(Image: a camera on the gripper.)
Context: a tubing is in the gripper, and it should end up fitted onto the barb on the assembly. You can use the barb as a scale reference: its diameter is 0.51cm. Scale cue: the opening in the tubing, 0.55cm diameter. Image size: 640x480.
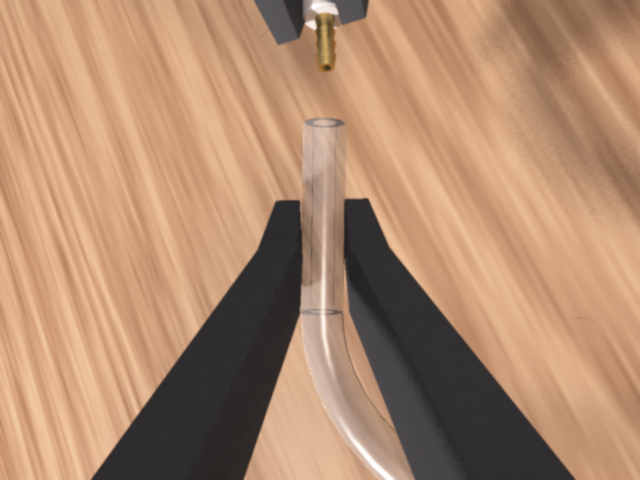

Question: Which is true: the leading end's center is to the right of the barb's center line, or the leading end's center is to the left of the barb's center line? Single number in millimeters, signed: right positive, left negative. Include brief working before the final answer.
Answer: Leading end at (324, 122), barb at (326, 67)
Gap along the axis ≈ 14.7 mm
Pushed straight on, it lands at (322, 66)
Its miss has a component of 3.6 px left
Scale that way ≈ 4.1 px/mm
Offset = 3.6 / 4.1 = 0.9 mm
Final answer: -0.9
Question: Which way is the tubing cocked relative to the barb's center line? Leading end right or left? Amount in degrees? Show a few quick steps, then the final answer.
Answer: Leading end at (324, 122)
30 mm back along its center line: (322, 249)
If it were straight, that would be at (329, 247)
The difference has a component of 6.6 px left
At about 4.32 px/mm, that's 6.6 / 4.32 = 1.5 mm
Its rear end leans asin(1.5 / 30) = 3° that way, so its leading end points right
Final answer: right, 3°
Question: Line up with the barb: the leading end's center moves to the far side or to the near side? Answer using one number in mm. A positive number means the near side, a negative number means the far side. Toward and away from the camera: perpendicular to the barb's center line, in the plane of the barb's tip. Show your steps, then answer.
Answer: Leading end at (324, 122), barb at (326, 67)
Gap along the axis ≈ 14.7 mm
Pushed straight on, it lands at (322, 66)
Its miss has a component of 1.5 px to the near side
Scale that way ≈ 2.21 px/mm
Offset = 1.5 / 2.21 = 0.7 mm
Final answer: -0.7
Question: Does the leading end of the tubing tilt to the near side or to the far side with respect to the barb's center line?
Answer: near side
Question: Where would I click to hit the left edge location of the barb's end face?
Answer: (318, 68)
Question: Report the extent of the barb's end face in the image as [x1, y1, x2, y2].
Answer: [318, 63, 334, 72]
